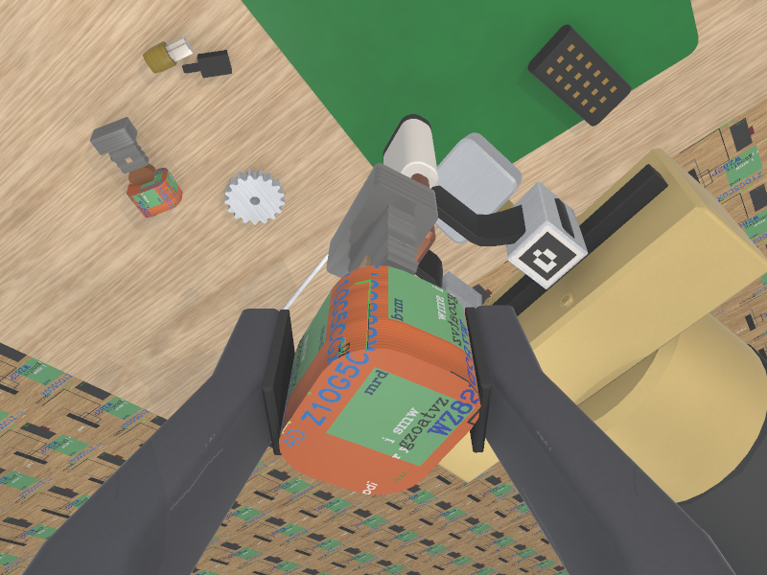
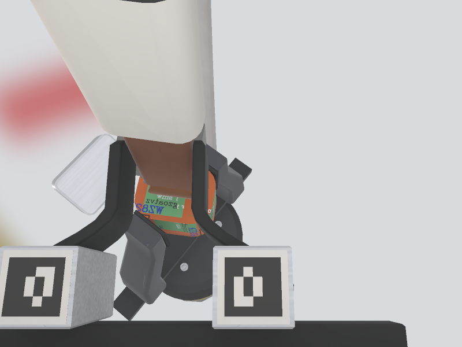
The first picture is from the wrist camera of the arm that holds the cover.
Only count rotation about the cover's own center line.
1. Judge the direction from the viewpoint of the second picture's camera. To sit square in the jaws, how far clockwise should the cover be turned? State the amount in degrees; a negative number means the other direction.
30
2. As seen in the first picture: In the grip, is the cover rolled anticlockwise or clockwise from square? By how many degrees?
Clockwise, 30°
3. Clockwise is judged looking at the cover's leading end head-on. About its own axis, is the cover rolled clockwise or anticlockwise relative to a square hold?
Anticlockwise
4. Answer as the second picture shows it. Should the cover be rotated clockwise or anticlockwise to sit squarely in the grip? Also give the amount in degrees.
Clockwise, 30°
